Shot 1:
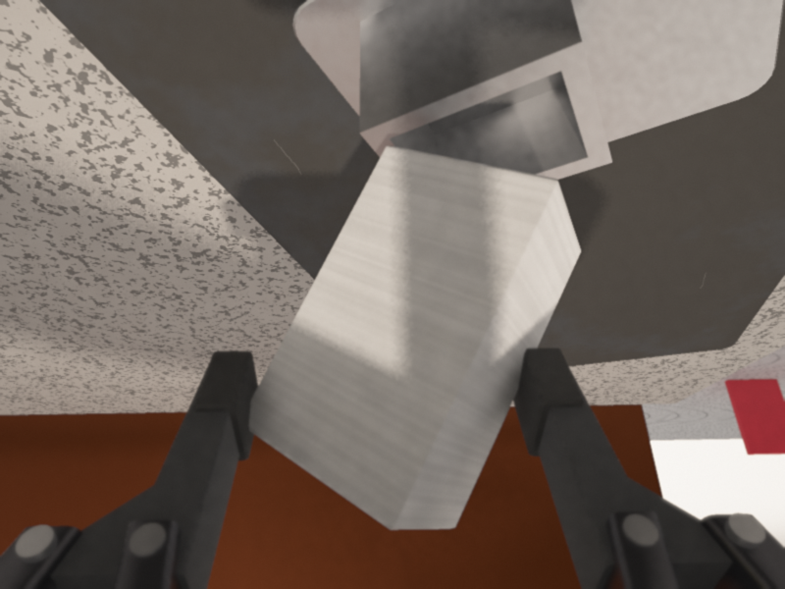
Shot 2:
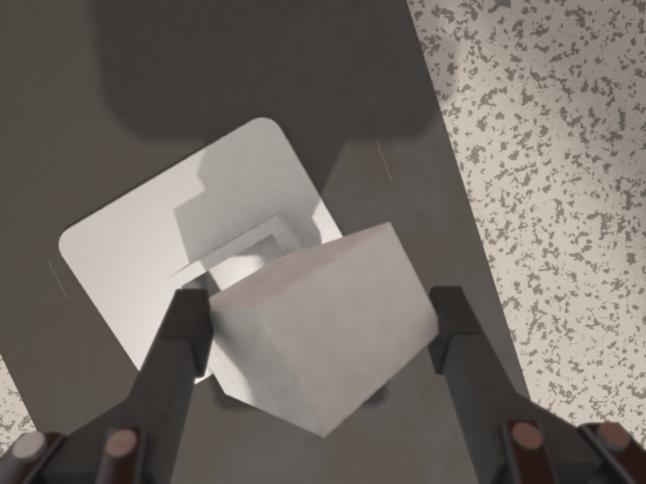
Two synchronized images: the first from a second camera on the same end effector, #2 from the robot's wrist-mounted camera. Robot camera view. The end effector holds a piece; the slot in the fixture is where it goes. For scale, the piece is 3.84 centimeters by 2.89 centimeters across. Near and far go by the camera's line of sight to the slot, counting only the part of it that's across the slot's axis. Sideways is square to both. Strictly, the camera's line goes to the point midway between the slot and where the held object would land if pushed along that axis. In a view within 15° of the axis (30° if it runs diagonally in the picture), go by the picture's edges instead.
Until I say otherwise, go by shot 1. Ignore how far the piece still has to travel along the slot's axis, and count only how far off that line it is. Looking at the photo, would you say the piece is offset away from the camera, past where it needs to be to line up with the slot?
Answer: No
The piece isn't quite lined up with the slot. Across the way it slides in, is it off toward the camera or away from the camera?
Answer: toward
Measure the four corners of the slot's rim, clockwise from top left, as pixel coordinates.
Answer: [388, 138], [561, 70], [588, 157], [440, 204]
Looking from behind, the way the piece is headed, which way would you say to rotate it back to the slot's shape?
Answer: Counterclockwise.
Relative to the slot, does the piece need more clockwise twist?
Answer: No.
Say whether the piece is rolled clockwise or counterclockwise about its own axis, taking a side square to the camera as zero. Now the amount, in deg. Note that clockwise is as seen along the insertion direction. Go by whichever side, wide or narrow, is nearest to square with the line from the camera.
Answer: Counterclockwise, 28.6°
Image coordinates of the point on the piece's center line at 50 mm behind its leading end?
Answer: [382, 407]
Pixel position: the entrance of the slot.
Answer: [491, 148]
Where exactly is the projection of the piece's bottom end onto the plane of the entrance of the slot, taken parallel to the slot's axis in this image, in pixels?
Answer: [478, 133]
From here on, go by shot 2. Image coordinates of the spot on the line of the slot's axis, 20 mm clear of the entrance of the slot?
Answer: [239, 308]
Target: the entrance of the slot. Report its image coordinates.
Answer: [247, 294]
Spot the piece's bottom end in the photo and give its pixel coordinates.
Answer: [252, 321]
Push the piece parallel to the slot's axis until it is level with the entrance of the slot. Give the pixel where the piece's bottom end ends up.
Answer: [258, 307]
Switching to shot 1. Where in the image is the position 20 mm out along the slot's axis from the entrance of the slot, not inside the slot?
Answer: [500, 217]
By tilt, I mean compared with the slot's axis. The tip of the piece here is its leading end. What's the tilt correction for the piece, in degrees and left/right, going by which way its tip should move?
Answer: 31.0° left
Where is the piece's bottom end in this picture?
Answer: [486, 196]
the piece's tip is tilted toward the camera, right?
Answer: yes
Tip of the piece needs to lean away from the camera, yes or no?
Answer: Yes
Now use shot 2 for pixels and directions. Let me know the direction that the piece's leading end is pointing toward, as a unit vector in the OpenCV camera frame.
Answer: [-0.48, 0.17, 0.86]
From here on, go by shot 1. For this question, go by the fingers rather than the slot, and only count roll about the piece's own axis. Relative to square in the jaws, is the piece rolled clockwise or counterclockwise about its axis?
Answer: Counterclockwise
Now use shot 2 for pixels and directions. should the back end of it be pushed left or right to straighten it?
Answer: left
